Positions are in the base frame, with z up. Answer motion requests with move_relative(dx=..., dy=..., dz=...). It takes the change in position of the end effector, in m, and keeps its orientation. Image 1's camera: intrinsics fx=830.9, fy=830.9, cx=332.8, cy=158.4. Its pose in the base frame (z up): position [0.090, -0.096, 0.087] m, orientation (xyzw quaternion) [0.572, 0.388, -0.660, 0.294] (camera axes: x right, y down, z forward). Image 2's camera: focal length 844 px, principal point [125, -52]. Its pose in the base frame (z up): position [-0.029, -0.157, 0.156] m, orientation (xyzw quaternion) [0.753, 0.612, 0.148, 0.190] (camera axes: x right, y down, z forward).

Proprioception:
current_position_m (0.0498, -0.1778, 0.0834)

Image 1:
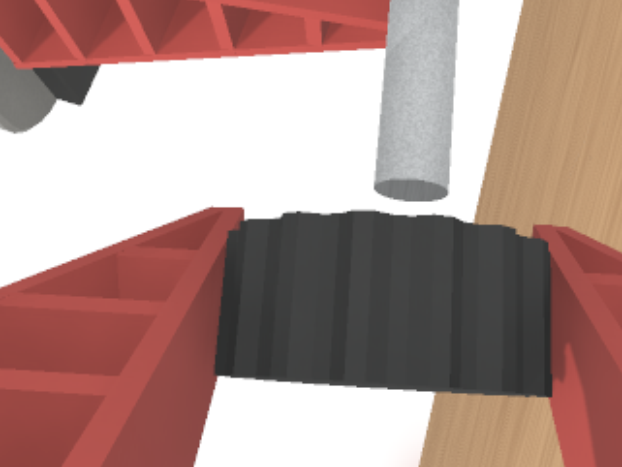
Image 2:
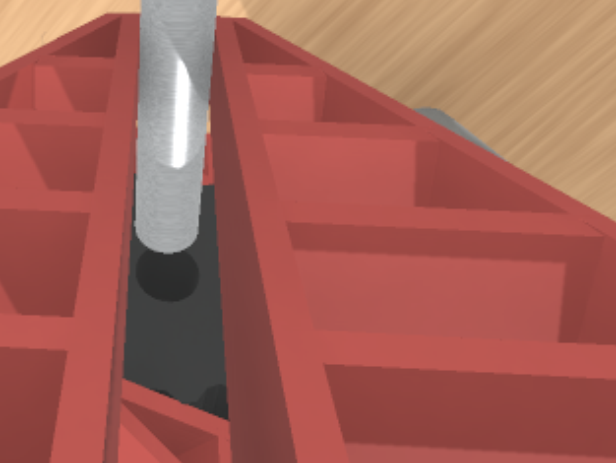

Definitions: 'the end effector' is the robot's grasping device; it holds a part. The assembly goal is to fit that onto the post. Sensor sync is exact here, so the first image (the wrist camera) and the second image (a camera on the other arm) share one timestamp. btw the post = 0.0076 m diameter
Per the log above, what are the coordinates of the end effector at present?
(0.0498, -0.1778, 0.0834)

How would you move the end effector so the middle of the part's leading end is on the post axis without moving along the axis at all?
move_relative(dx=-0.0002, dy=-0.0002, dz=-0.0020)
